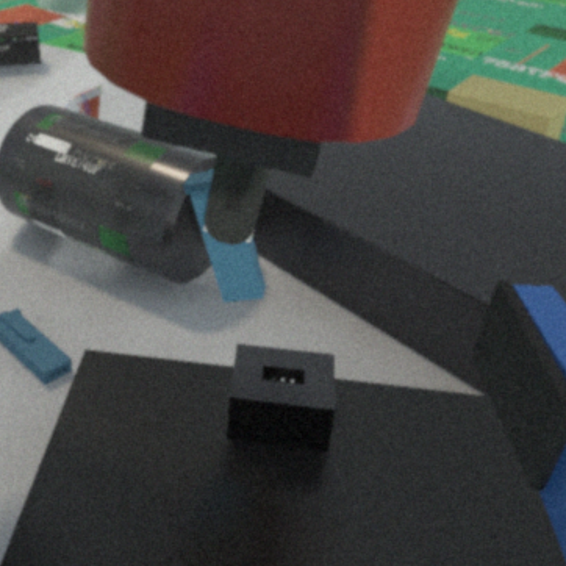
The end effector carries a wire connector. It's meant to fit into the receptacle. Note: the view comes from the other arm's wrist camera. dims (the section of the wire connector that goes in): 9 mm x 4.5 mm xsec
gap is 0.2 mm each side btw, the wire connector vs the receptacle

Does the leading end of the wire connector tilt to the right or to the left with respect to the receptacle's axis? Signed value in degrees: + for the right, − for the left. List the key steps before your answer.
Leading end at (244, 295)
20 mm back along its center line: (222, 217)
If it were straight, that would be at (250, 216)
The difference has a component of 28.5 px to the left
At about 4.85 px/mm, that's 28.5 / 4.85 = 5.9 mm
Its back end leans asin(5.9 / 20) = 17° that way, so its leading end points to the right
Answer: 17

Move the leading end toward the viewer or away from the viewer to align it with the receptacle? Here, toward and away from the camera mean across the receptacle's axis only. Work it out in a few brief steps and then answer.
Leading end at (244, 295), receptacle at (283, 374)
Gap along the axis ≈ 16.6 mm
Pushed straight in, it lands at (240, 353)
Its miss has a component of 16.3 px away from the viewer
Scale that way ≈ 2.92 px/mm
Offset = 16.3 / 2.92 = 5.6 mm
Answer: Toward

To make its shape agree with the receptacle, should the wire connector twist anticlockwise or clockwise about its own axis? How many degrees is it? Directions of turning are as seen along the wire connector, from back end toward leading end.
Anticlockwise, 3°

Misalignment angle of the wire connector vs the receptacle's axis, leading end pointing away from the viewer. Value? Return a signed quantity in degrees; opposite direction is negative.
-1

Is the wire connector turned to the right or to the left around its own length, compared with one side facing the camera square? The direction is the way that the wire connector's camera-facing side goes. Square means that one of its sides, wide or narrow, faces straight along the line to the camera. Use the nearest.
Left

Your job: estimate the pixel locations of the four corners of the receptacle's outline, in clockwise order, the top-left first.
(263, 365), (305, 369), (304, 384), (261, 379)

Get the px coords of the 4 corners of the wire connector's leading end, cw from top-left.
(226, 291), (266, 287), (263, 299), (223, 303)

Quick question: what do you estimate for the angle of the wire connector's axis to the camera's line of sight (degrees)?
57°

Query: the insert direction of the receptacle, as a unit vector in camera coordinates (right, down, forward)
[-0.01, 0.85, 0.53]

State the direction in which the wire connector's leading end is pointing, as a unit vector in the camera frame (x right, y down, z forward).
[0.28, 0.85, 0.46]
